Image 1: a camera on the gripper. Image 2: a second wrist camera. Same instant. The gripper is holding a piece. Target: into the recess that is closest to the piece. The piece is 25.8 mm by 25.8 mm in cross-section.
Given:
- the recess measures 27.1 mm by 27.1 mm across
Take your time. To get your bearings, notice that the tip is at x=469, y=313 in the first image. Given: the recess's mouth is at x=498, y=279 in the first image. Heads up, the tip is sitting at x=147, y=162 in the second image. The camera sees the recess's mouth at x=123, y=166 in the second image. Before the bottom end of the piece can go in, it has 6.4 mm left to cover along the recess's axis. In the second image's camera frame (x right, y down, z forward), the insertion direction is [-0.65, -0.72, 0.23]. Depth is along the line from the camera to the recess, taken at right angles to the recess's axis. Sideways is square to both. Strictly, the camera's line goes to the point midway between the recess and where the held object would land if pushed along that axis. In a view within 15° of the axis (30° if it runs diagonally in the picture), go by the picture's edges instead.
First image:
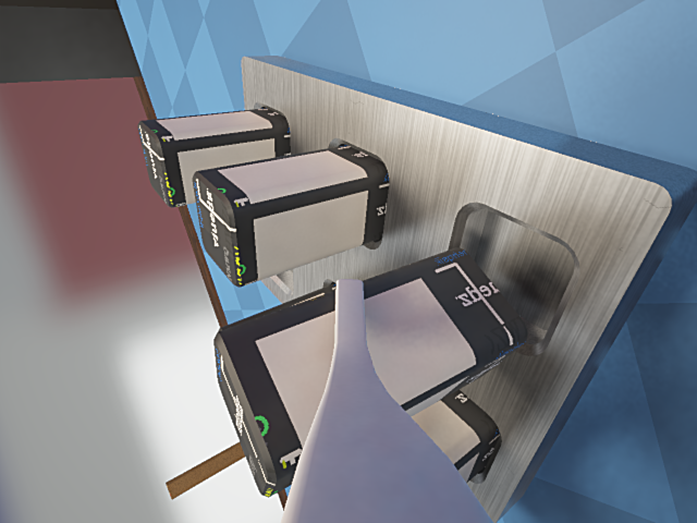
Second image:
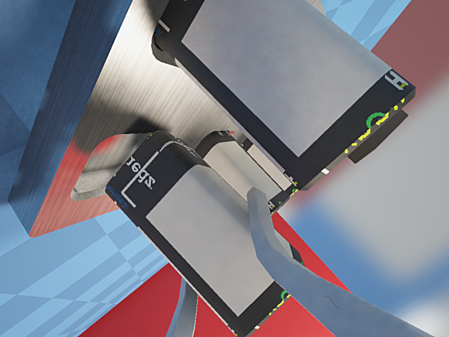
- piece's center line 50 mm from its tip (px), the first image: x=274, y=403
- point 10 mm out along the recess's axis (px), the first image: x=471, y=293
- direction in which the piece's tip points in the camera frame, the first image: [0.85, -0.28, 0.44]
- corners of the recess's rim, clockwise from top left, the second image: x=104, y=139, x=168, y=136, x=136, y=183, x=72, y=200
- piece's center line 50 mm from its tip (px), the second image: x=257, y=275
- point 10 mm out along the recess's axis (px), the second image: x=139, y=187
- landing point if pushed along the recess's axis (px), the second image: x=136, y=149
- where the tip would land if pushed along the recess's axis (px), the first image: x=486, y=303

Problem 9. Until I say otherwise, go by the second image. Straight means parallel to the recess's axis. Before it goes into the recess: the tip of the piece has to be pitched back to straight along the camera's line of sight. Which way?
Away from the lens

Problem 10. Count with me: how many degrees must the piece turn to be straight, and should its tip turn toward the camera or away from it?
3 degrees, away from the camera.

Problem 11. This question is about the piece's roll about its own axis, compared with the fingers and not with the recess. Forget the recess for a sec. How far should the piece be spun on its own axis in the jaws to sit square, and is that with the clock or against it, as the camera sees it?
21 degrees against the clock

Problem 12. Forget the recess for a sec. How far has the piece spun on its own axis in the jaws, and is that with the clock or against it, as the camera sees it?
21 degrees with the clock

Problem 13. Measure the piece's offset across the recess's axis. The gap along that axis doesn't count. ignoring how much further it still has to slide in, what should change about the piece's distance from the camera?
make it farther

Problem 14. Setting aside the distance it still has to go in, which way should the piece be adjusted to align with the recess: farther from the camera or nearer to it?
Farther

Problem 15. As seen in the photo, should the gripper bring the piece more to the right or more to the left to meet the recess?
It should bring it more to the left.

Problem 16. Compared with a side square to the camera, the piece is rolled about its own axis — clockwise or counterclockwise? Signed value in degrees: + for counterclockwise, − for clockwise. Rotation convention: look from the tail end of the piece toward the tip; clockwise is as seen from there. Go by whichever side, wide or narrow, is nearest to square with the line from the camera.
16

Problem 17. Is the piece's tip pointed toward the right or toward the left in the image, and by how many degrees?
Toward the left, 5°

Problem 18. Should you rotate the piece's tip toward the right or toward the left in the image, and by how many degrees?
Toward the right, 5°

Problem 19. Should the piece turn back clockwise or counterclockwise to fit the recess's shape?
counterclockwise
